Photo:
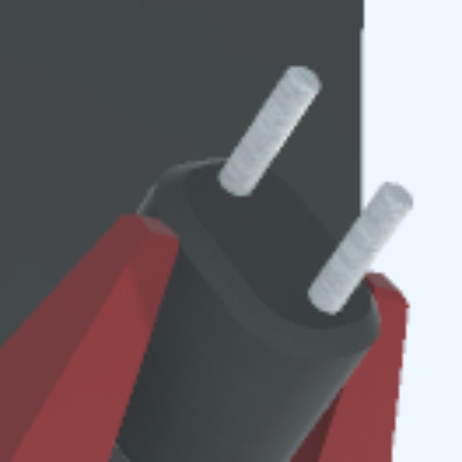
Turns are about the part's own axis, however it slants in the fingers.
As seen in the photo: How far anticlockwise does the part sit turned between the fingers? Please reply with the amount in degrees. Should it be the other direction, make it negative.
23
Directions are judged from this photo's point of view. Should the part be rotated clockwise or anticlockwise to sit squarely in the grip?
clockwise
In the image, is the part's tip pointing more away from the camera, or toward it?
toward
